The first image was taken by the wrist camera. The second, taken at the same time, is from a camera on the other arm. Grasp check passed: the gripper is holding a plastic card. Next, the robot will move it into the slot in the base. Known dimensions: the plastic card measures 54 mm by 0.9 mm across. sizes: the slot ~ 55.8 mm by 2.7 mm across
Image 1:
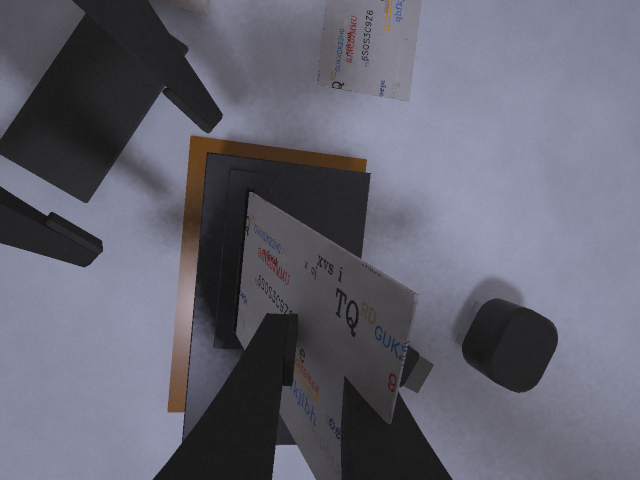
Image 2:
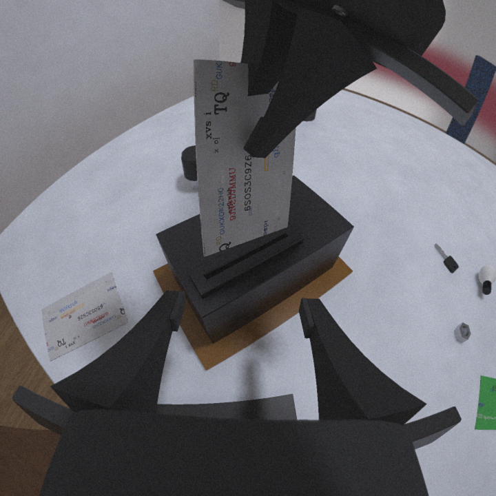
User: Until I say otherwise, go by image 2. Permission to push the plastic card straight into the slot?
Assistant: Not yet. Tilt the plastic card's rear end 21° toward the camera, pivoting on its tip. Then push it straight in.
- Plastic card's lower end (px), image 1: (243, 266)
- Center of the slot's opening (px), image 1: (243, 261)
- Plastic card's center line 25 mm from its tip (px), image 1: (267, 294)
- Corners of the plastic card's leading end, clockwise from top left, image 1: (248, 195), (251, 195), (238, 330), (236, 330)
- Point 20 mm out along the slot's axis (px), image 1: (243, 269)
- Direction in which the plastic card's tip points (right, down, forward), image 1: [-0.46, -0.29, 0.84]
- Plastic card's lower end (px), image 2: (249, 240)
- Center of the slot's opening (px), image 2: (249, 253)
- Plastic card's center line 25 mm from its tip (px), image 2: (250, 195)
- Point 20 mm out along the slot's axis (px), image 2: (250, 230)
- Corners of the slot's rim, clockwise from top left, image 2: (204, 275), (285, 232), (288, 235), (206, 278)
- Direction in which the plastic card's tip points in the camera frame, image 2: [-0.02, 0.84, 0.54]
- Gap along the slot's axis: 12.4 mm
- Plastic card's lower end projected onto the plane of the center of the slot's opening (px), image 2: (249, 253)
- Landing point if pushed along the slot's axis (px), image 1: (243, 261)

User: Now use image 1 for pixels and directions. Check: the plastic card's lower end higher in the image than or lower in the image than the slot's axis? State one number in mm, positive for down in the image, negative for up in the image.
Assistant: +0.1

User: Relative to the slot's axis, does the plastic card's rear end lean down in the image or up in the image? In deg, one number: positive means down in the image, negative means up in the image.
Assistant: +13

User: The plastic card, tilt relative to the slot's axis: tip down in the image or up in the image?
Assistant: Up

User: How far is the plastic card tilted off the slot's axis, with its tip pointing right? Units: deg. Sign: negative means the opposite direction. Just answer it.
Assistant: -16

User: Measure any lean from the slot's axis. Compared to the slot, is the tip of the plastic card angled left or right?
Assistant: Left.
